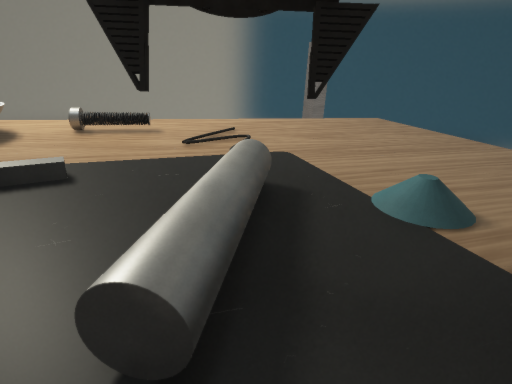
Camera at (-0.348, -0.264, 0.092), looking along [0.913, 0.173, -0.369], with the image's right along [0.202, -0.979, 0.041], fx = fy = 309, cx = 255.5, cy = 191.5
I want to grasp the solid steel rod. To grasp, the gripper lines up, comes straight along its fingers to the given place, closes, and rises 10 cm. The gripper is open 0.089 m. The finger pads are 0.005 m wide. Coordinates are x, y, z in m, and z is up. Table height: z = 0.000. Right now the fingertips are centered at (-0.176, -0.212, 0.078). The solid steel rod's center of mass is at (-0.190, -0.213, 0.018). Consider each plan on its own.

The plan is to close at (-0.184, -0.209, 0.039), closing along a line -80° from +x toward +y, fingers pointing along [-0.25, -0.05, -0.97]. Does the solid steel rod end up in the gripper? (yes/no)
no

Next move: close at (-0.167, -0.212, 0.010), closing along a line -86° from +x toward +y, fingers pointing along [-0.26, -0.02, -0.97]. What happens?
It swings in the fingers, since they grip too far from its center of mass.

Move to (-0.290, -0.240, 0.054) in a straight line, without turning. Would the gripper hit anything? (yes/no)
no
